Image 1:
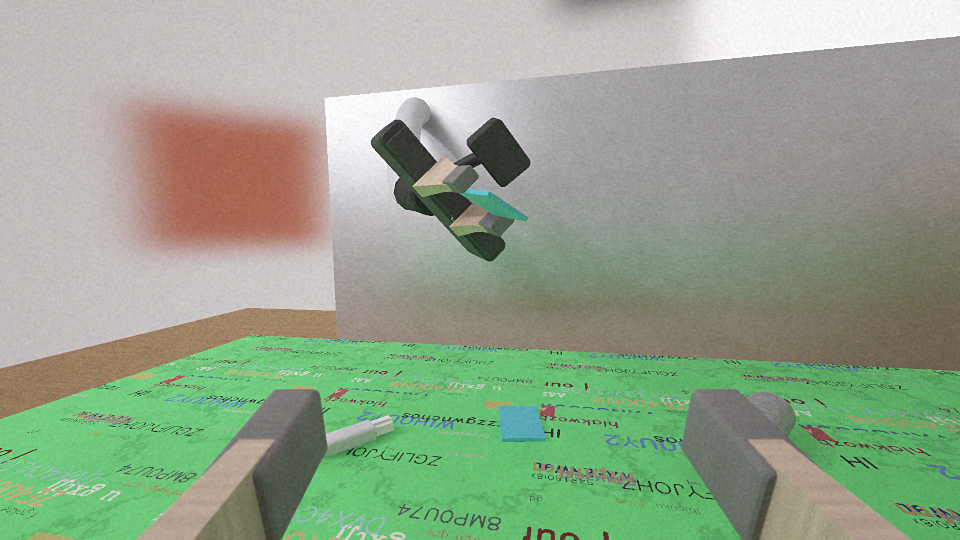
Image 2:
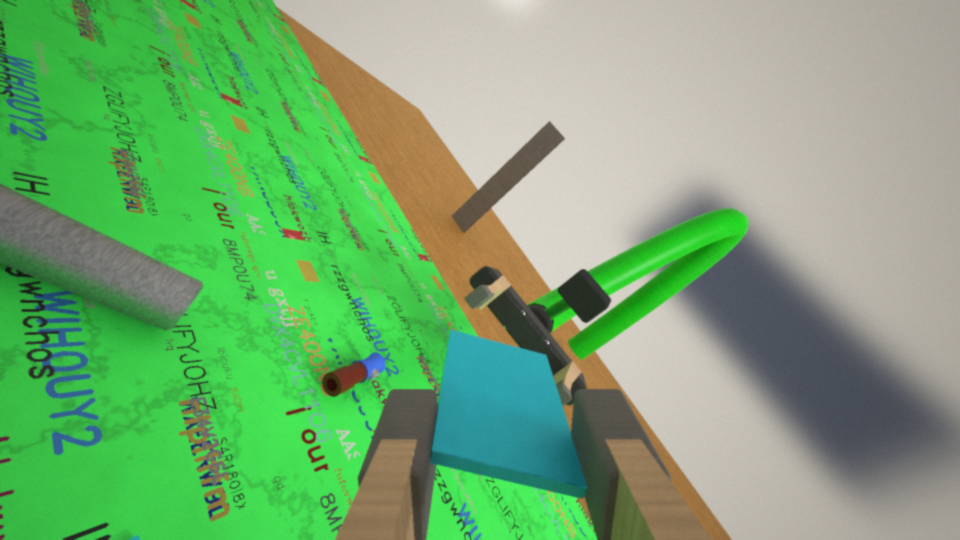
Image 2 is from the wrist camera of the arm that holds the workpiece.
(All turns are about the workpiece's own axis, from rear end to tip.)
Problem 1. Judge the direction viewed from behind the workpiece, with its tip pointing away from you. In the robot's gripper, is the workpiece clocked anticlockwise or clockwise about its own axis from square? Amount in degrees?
16° clockwise
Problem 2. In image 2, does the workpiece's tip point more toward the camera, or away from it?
Away
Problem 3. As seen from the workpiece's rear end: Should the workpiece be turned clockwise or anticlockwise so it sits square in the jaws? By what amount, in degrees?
16° anticlockwise
